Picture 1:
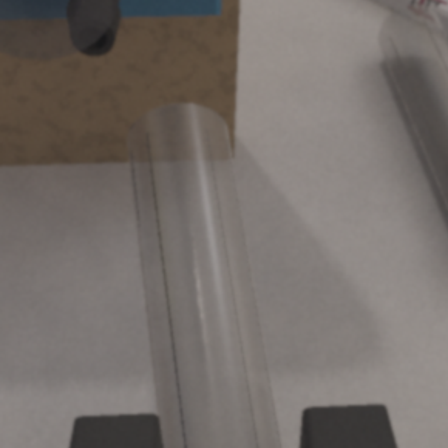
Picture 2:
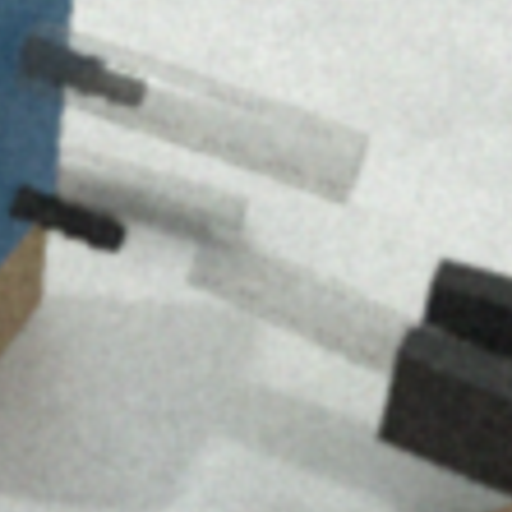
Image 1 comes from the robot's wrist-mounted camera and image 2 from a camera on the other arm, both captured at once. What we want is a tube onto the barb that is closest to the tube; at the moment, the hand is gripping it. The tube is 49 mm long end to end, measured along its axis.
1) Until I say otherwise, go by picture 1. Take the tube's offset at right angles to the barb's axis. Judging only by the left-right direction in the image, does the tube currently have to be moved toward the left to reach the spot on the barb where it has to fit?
Yes
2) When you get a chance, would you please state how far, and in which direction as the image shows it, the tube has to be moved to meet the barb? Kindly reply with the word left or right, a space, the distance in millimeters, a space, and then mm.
left 8.6 mm
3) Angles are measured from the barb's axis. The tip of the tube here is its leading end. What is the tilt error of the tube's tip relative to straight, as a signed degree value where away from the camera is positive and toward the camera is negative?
-9.1°
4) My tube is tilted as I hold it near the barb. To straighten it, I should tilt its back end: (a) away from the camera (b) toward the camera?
b
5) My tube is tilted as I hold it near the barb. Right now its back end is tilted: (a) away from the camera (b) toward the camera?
a
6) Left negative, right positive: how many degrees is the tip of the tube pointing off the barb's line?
-4.9°
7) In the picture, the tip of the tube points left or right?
left
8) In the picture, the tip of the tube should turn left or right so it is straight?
right
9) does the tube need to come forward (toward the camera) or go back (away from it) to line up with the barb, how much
forward, 3.7 mm
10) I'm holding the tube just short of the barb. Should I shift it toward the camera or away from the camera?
I should shift it toward the camera.
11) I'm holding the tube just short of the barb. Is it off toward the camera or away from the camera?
It's off away from the camera.
